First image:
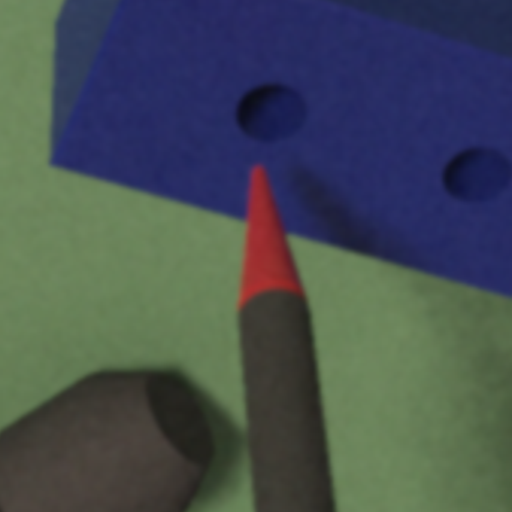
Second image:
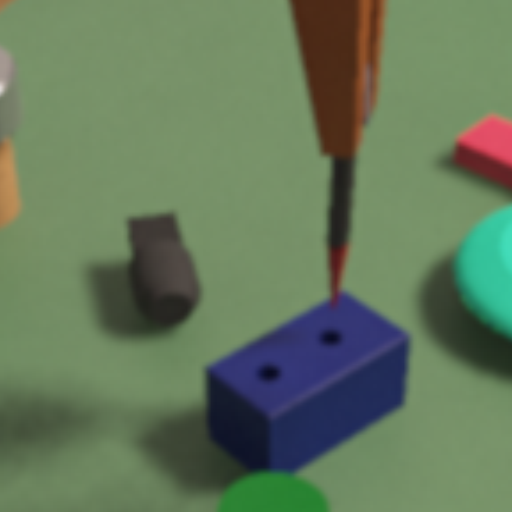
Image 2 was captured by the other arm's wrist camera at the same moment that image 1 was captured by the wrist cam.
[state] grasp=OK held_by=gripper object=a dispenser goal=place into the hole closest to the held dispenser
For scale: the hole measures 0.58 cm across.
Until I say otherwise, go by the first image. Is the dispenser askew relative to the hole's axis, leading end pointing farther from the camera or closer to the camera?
farther

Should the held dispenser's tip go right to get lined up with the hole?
yes

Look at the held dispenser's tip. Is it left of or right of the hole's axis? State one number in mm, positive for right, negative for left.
-1.4

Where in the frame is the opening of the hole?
(271, 113)

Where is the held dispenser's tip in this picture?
(258, 171)

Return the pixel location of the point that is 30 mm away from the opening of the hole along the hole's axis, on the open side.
(297, 369)

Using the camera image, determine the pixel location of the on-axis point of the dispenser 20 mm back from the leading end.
(276, 338)

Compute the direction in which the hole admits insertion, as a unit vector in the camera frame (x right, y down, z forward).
[-0.01, -0.62, 0.78]

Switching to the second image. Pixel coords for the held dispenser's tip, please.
(333, 307)

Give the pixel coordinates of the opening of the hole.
(330, 337)

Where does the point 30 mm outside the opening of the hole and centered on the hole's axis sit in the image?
(333, 223)

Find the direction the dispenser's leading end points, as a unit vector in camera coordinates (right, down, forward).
[-0.01, 0.62, 0.78]

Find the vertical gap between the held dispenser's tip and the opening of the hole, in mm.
7.5

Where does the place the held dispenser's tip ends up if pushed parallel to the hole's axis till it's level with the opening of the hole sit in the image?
(332, 334)

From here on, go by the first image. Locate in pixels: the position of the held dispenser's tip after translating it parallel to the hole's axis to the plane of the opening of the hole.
(253, 114)
